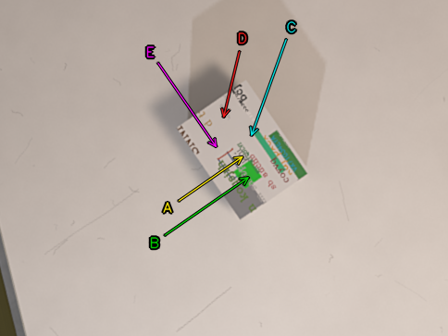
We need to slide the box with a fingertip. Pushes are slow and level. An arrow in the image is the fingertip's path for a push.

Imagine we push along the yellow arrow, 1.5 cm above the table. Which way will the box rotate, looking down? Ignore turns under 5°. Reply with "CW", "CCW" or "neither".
neither
